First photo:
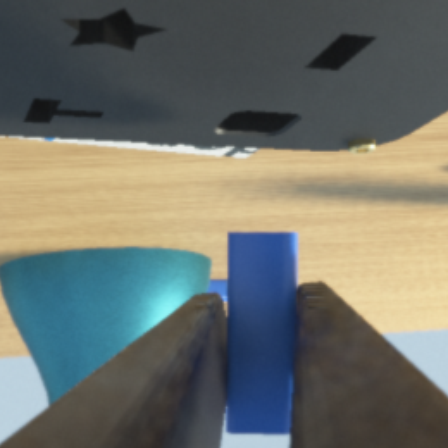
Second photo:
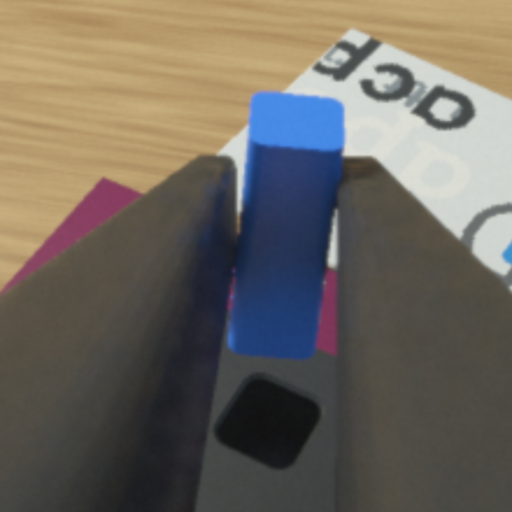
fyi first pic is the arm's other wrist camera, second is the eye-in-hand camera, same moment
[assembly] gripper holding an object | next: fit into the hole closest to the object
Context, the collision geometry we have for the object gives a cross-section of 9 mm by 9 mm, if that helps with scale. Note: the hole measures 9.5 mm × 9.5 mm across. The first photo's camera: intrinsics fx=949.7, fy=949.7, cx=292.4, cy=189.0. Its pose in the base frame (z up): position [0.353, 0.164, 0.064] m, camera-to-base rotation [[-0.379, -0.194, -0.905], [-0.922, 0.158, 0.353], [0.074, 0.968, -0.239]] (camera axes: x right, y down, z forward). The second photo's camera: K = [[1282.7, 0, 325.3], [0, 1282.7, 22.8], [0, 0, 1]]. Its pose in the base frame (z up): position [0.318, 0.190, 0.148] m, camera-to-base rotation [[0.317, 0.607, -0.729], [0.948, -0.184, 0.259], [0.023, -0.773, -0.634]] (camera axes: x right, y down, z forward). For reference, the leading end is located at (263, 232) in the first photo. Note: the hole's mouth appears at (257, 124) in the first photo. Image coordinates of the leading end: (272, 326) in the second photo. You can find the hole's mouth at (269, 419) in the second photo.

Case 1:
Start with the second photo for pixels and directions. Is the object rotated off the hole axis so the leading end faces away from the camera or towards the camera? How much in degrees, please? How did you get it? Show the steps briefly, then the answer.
If it were straight, the object would be seen about 37° from end-on
It's seen about 47° from end-on
Its rear end leans 47 - 37 = 10° away from the camera, so its leading end points towards the camera
=> 10° towards
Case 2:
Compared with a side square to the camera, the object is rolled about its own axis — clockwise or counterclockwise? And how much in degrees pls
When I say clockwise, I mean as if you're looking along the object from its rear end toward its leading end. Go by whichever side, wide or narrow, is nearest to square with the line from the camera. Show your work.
Across its leading end, its midline runs from (229, 322) to (316, 329)
Square to the camera, that would run from (229, 321) to (316, 331)
So it's rolled about 3° counterclockwise
=> 3° counterclockwise
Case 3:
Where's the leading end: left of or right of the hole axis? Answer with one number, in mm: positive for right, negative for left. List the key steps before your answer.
Leading end at (272, 326), hole at (269, 419)
Gap along the axis ≈ 14.9 mm
Pushed straight in, it lands at (273, 409)
Its miss has a component of 3.6 px right
Scale that way ≈ 9.01 px/mm
Offset = 3.6 / 9.01 = 0.4 mm
=> 0.4
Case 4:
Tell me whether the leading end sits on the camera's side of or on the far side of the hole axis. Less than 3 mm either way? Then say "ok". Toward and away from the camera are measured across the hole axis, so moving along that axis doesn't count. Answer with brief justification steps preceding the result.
The second photo: leading end at (272, 326), hole at (269, 419)
The first photo: leading end at (263, 232), hole at (257, 124)
Let g be the gap along the axis, d the offset away from the second photo's camera, and s the offset to the right in the second photo
s ≈ 0.4 mm
In the second photo it looks 9.3 mm out along the axis: 0.55 g + 0.83 d = 9.3
In the first photo it looks 14.6 mm out along the axis: 0.95 g + 0.31 d + 0.04 s = 14.6
Solving: g = 14.9 mm, d = 1.3 mm
=> ok
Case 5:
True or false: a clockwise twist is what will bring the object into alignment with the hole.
True
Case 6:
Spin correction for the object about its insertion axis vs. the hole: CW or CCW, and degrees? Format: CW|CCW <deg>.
CW 26
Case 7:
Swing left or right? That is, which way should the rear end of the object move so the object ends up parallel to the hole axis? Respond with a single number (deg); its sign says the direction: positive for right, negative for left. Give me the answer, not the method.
-5
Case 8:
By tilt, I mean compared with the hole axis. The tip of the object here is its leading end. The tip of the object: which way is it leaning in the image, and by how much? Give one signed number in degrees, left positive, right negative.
5°
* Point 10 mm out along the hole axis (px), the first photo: (262, 195)
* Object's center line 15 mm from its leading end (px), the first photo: (262, 345)
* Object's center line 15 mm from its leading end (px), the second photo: (286, 211)
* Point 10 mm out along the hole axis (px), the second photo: (269, 365)
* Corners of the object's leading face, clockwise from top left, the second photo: (232, 293), (316, 300), (315, 360), (226, 353)
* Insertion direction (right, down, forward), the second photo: [-0.02, 0.77, 0.63]
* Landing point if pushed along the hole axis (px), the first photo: (256, 127)
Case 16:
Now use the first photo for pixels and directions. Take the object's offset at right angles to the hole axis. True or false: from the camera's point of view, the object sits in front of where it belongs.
False
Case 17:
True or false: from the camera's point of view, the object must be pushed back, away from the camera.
False
